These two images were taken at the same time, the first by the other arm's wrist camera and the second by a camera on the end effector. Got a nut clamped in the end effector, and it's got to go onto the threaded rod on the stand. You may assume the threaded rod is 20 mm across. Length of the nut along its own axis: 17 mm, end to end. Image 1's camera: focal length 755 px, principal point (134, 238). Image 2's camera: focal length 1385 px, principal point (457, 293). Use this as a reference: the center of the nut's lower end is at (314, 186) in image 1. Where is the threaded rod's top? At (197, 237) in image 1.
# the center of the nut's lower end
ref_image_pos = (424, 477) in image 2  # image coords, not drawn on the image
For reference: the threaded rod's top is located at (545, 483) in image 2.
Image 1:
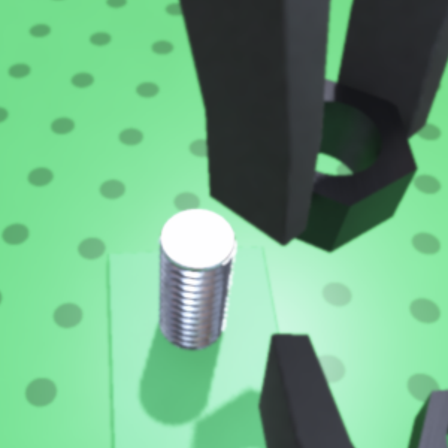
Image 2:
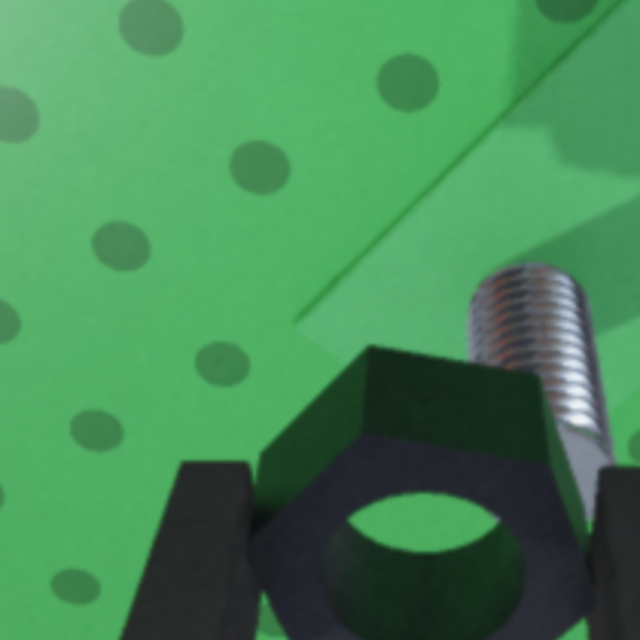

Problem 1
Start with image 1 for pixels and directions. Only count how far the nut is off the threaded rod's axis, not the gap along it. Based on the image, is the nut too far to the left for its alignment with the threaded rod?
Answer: No
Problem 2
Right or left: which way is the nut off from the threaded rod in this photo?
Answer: It's off to the right.
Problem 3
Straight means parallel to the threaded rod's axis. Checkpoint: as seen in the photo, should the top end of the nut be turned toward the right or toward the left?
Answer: left
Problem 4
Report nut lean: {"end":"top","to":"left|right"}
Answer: {"end":"top","to":"right"}
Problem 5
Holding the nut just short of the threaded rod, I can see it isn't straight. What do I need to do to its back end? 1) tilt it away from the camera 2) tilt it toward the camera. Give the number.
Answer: 1
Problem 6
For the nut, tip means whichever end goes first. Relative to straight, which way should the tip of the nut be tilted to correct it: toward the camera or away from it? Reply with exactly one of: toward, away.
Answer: toward
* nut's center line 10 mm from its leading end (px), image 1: (324, 158)
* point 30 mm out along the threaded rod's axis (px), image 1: (203, 156)
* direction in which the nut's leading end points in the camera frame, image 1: [-0.02, 0.57, 0.82]
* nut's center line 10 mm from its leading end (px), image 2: (423, 534)
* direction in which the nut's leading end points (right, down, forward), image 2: [-0.01, -0.48, 0.88]
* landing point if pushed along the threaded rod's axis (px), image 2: (426, 359)
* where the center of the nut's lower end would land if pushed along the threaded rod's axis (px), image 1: (299, 247)
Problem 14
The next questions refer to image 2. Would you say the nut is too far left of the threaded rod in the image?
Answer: Yes
